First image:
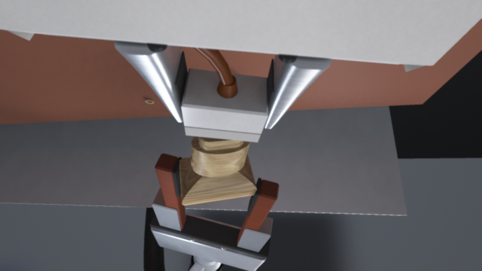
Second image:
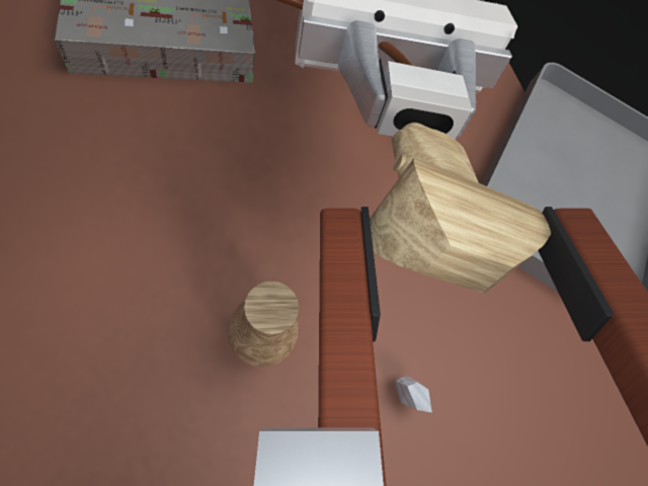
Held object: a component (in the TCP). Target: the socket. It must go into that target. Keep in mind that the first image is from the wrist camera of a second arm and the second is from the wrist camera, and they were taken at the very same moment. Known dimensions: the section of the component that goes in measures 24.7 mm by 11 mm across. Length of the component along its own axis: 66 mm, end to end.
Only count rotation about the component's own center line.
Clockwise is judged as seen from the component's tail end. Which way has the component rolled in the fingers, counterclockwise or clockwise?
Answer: Clockwise

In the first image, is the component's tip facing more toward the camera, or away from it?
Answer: Toward
